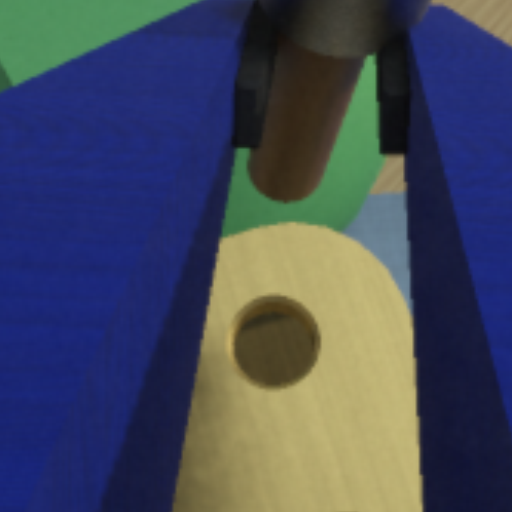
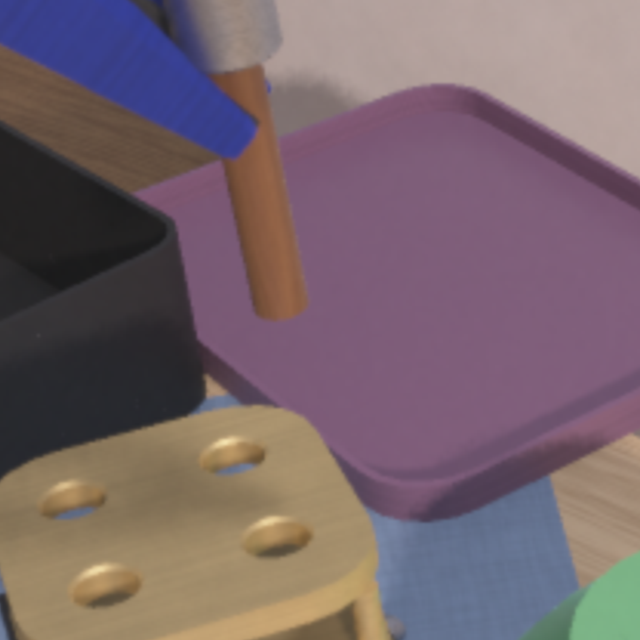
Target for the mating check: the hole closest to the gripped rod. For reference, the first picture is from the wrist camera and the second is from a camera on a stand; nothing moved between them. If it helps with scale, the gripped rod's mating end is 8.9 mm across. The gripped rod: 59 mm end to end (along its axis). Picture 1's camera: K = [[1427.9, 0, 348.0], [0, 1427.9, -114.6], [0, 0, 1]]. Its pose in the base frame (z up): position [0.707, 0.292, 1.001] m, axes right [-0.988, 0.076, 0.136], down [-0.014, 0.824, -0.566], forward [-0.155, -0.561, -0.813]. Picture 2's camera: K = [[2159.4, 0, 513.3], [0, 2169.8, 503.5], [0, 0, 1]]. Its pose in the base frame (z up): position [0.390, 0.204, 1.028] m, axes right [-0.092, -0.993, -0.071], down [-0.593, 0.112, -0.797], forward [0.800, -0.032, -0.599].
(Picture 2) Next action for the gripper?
Tilt the gripped rod's tail end 5 degrees further from the camera, pivoting on its tip. Move the gripped rod 7 mm to the left and 1 mm further from the camera. Then slide it straight in.
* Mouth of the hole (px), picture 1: (273, 341)
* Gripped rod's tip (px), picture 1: (285, 165)
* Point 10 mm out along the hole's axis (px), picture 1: (275, 319)
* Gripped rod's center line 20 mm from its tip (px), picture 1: (307, 92)
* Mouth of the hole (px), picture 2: (276, 536)
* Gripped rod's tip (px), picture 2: (281, 305)
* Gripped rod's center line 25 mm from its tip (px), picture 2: (253, 166)
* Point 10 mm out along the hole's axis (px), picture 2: (267, 487)
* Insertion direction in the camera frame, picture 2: [0.10, 0.84, 0.54]
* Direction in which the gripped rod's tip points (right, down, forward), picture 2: [0.11, 0.79, 0.61]
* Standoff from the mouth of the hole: 44 mm
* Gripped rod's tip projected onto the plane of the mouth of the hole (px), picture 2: (321, 533)
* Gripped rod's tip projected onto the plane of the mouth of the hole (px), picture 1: (276, 286)
